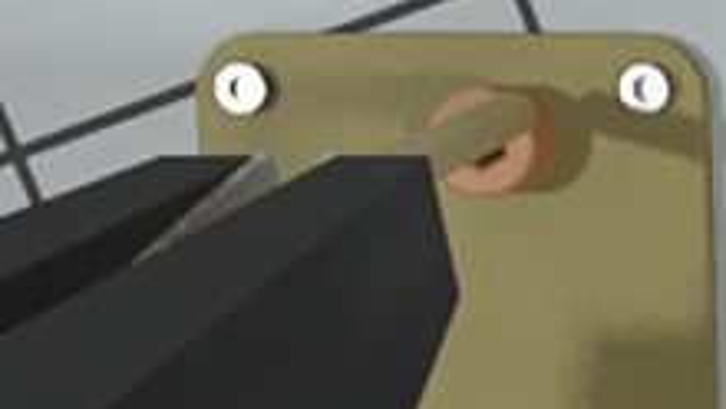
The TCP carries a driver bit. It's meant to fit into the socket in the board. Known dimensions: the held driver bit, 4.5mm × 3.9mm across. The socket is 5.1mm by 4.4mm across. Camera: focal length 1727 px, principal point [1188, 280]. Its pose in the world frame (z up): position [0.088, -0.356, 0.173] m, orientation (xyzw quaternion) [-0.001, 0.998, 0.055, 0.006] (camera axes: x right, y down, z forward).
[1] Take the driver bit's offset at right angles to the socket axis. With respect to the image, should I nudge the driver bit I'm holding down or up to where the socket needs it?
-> down
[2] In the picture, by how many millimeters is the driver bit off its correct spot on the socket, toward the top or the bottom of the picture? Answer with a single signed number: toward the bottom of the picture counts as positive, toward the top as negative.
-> -2.5 mm
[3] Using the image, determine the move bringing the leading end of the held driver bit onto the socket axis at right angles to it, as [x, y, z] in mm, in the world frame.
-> [4.3, 2.8, 0.0]
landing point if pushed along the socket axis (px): [523, 112]
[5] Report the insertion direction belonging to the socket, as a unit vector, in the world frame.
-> [0.00, 0.00, -1.00]
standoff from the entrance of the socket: 1.5 mm
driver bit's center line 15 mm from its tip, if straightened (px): [447, 115]
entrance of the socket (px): [479, 141]
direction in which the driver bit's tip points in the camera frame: [0.00, -0.28, 0.96]
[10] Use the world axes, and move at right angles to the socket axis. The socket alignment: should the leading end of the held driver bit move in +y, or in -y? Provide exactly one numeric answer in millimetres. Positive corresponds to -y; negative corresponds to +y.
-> -2.8
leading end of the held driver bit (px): [516, 112]
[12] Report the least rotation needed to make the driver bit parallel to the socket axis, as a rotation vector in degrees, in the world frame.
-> [10, 1, 0]
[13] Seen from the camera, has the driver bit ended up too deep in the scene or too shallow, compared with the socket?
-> Too shallow
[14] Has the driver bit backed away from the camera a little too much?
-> No
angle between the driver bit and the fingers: 12°
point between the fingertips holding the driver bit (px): [319, 221]
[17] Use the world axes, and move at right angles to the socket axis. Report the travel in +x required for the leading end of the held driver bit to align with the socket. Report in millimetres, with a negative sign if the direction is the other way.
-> 4.3
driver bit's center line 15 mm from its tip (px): [451, 144]
